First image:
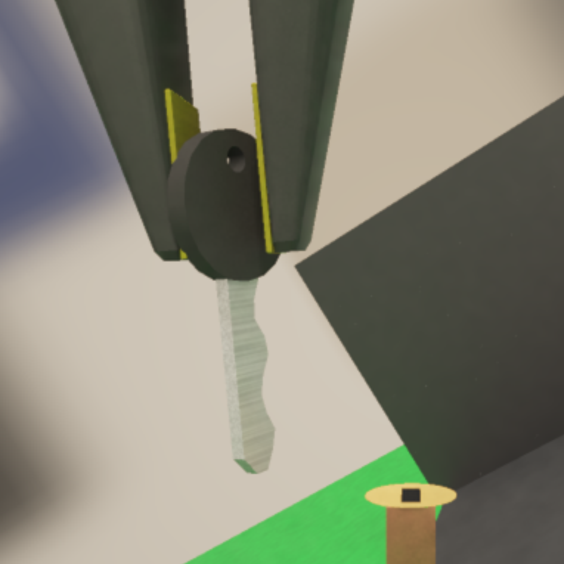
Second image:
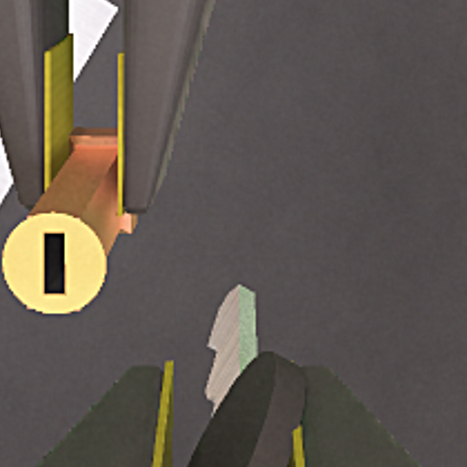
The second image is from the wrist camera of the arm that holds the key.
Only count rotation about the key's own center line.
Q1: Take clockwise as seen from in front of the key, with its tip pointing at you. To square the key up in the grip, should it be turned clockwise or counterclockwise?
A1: Clockwise
